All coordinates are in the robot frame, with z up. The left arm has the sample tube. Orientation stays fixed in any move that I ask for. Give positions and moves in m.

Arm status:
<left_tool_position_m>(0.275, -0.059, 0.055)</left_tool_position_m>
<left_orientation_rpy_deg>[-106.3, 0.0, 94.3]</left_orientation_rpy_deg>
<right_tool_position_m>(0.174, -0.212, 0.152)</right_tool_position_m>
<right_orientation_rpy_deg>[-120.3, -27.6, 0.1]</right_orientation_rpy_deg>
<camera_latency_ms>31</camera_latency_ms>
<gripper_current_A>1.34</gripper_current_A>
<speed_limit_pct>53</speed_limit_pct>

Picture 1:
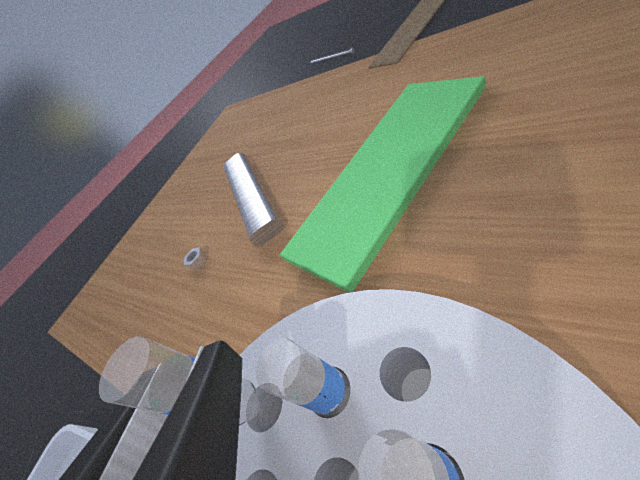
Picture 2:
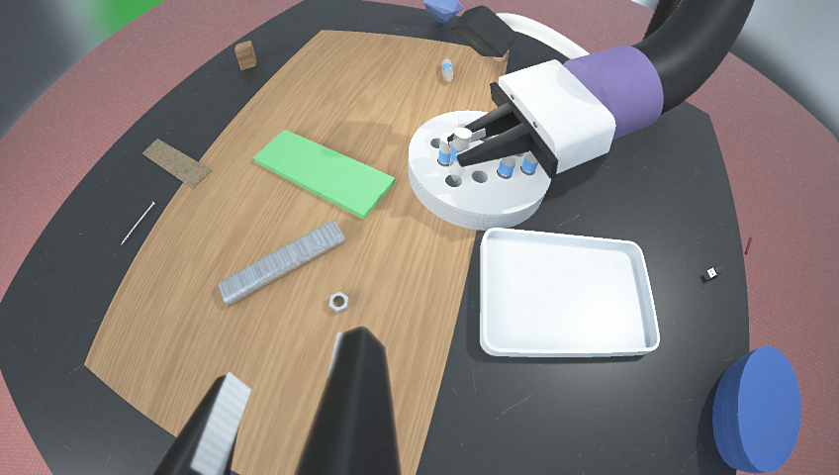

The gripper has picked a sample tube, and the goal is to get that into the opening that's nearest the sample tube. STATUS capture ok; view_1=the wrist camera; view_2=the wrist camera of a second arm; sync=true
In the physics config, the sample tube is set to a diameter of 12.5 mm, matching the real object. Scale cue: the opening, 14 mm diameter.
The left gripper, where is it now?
(0.275, -0.059, 0.055)

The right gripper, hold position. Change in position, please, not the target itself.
(0.000, 0.000, 0.000)

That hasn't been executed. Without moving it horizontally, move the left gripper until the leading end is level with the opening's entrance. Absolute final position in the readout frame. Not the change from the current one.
(0.275, -0.059, 0.054)
